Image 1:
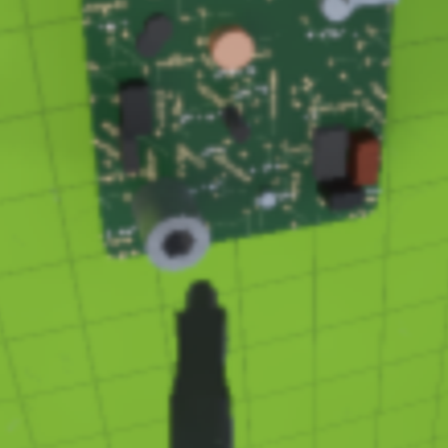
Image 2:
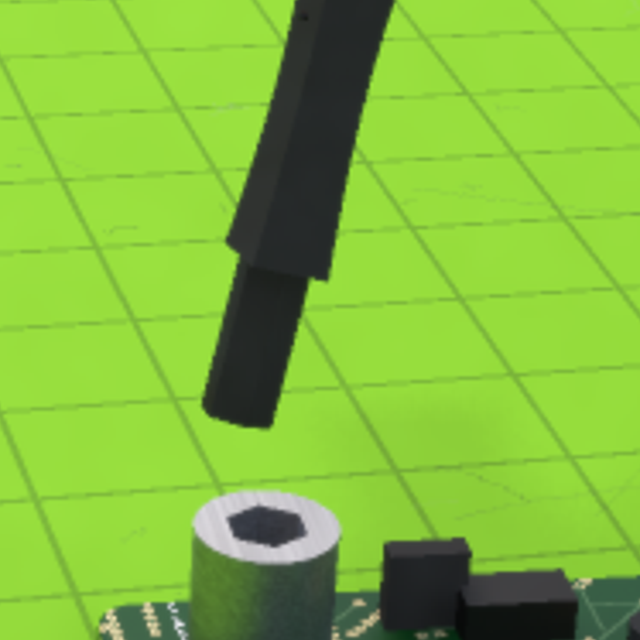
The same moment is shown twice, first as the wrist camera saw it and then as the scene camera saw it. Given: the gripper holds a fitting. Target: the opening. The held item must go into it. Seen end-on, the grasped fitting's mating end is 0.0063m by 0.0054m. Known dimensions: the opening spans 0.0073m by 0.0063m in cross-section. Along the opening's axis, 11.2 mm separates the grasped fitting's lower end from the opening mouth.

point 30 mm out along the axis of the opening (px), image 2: (288, 200)
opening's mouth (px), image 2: (267, 526)
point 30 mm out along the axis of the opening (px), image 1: (219, 345)
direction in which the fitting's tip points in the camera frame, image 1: [0.00, -0.31, 0.95]
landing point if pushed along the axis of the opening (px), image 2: (228, 537)
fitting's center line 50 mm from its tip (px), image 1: (201, 442)
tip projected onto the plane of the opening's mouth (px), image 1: (186, 257)
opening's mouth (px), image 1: (178, 243)
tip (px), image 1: (201, 293)
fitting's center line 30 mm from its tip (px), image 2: (327, 64)
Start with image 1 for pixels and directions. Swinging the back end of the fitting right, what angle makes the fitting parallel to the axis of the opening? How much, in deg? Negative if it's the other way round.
+9.1
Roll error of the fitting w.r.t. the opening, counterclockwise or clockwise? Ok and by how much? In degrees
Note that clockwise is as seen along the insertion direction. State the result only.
counterclockwise, 1.1 degrees
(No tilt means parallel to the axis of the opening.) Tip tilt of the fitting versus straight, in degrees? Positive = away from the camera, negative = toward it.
+17.8°
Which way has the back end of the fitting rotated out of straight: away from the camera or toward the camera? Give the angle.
Toward the camera, 17.8°
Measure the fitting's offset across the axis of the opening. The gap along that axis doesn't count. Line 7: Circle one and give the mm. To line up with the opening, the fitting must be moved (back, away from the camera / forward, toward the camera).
Forward, toward the camera, 3.9 mm
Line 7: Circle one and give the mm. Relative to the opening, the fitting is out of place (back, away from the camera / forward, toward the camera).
Back, away from the camera, 3.9 mm
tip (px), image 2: (235, 418)
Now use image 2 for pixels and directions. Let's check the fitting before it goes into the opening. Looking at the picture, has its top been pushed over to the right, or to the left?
Right
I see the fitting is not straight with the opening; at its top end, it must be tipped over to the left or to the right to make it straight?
It must be tipped to the left.
